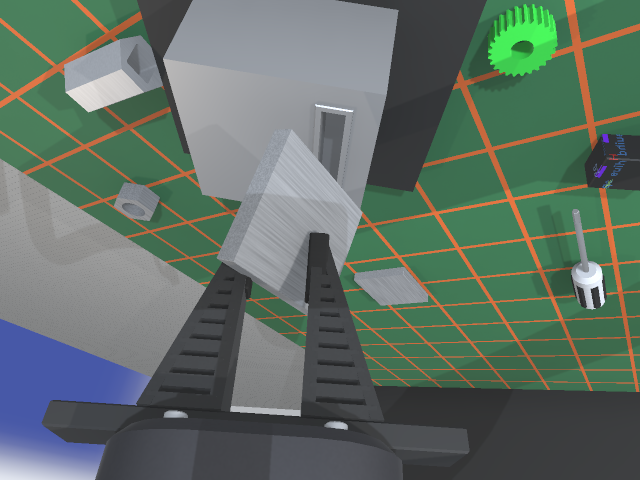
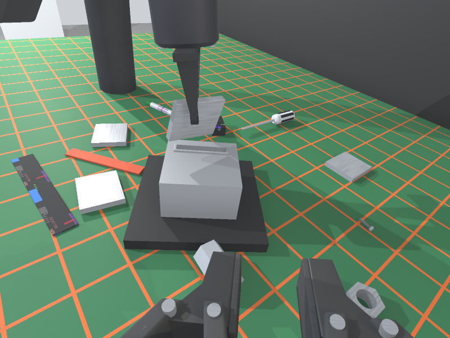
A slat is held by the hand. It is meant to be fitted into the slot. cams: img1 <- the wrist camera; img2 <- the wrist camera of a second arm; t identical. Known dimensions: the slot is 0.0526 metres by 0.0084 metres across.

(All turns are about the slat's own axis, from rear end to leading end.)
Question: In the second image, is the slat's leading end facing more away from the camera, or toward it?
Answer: away
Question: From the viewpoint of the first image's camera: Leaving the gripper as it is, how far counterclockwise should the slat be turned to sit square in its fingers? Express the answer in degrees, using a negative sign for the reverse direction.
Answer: -34
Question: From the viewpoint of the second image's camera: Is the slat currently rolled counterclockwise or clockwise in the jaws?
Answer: counterclockwise
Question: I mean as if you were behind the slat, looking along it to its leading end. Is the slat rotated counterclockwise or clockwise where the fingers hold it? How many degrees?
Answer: counterclockwise, 34°
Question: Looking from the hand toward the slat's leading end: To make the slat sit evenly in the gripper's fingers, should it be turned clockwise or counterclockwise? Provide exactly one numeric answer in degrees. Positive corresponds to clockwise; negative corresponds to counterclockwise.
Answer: 34
